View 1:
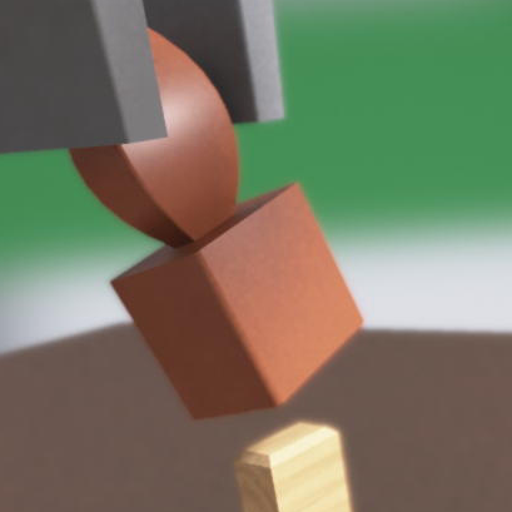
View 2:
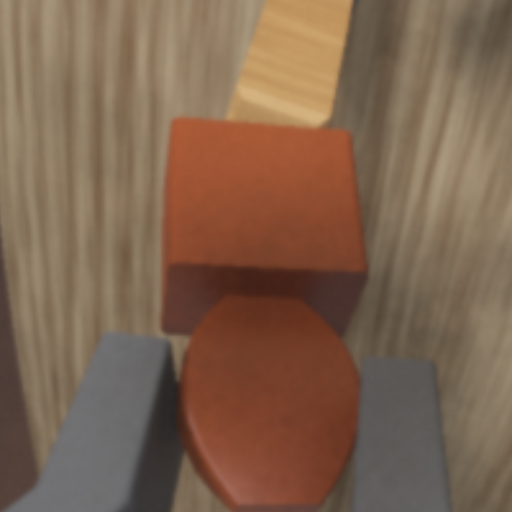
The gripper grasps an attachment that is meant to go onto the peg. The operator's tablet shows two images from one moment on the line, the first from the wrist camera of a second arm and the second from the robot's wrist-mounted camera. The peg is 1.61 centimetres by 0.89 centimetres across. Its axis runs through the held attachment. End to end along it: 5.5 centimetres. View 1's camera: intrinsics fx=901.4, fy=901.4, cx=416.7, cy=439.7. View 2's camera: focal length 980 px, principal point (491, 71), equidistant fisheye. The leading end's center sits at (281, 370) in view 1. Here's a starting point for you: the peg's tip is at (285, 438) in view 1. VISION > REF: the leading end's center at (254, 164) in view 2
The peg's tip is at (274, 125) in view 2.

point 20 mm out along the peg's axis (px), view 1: (264, 321)

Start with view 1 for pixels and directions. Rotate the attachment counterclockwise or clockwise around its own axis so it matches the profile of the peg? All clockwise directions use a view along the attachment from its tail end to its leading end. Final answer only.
clockwise

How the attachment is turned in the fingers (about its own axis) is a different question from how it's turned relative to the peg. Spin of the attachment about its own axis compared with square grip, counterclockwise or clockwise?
clockwise

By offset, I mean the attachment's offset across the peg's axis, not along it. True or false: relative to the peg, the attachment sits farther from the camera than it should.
True
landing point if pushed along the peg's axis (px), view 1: (292, 434)
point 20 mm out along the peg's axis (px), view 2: (254, 203)

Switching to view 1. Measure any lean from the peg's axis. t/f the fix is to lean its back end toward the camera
false

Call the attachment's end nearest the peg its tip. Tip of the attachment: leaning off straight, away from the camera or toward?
Away
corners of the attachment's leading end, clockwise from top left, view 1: (190, 423), (282, 339), (368, 320), (279, 408)
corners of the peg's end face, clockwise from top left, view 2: (241, 98), (318, 125), (307, 152), (231, 126)
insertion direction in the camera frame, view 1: [0.11, 0.93, 0.36]
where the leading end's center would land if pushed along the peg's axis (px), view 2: (265, 122)
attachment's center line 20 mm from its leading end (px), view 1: (221, 259)

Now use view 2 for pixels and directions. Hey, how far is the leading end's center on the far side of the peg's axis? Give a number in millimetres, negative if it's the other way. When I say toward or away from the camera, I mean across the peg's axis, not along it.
-0.3
